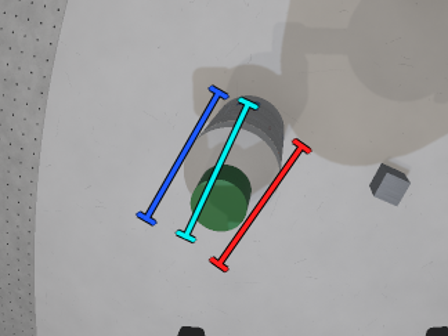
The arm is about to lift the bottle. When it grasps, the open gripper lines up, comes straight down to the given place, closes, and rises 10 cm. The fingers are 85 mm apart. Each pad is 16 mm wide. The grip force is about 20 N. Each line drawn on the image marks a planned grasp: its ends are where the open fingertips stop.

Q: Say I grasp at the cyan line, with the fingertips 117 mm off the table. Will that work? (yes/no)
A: yes
